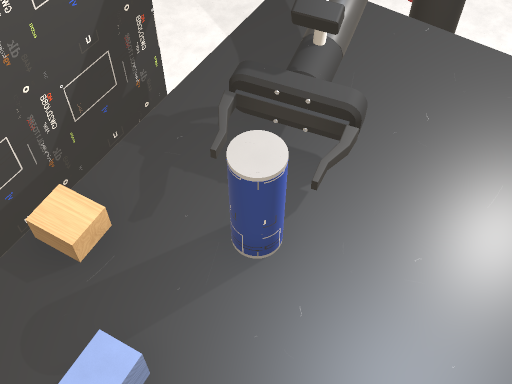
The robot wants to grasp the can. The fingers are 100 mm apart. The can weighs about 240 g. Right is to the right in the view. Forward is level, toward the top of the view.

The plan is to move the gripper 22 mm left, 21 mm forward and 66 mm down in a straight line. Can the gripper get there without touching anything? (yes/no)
no
